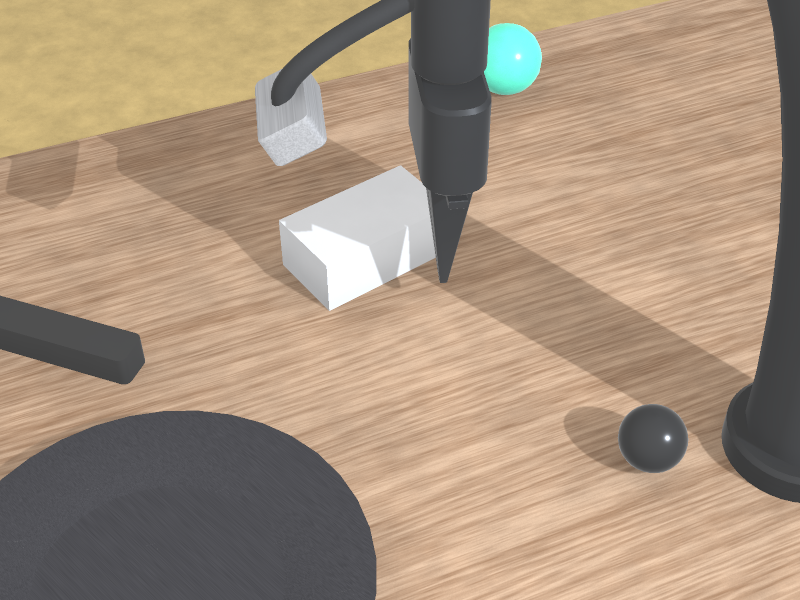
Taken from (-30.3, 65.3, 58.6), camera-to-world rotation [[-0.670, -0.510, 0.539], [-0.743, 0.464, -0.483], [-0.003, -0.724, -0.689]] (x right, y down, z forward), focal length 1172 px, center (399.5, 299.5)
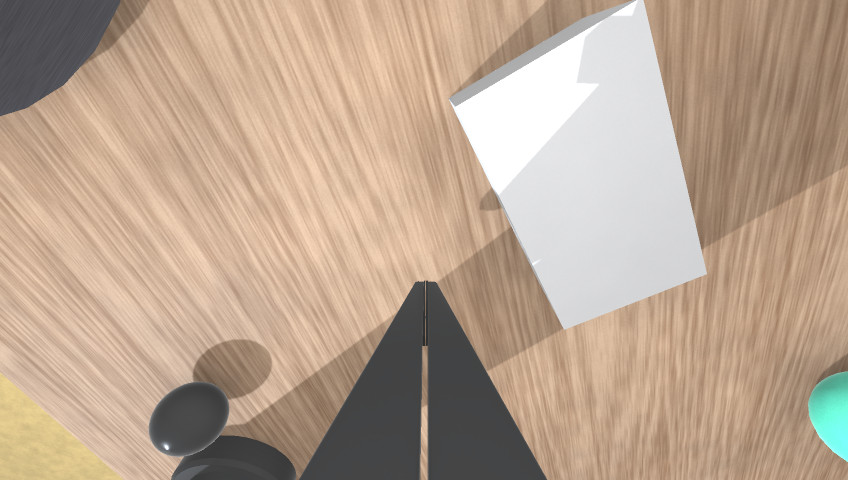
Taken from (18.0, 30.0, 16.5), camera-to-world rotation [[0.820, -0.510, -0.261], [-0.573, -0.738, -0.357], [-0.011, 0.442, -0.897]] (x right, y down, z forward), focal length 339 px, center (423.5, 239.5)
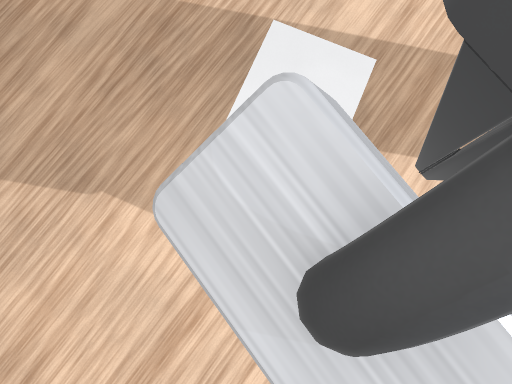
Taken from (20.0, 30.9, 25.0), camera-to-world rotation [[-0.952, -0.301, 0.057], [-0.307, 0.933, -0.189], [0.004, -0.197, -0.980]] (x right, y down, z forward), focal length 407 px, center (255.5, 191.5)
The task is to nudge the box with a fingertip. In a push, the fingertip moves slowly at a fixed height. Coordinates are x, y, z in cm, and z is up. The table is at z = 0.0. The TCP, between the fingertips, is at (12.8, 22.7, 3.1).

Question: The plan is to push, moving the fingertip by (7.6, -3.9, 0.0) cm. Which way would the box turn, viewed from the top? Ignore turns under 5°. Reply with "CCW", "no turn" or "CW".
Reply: CCW

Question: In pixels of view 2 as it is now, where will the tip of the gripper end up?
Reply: (609, 265)

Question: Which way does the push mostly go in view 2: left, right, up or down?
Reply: right

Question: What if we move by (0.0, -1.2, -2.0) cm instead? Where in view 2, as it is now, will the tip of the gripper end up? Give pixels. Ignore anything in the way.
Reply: (438, 279)

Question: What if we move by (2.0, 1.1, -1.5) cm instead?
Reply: (446, 232)

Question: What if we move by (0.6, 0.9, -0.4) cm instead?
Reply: (424, 261)
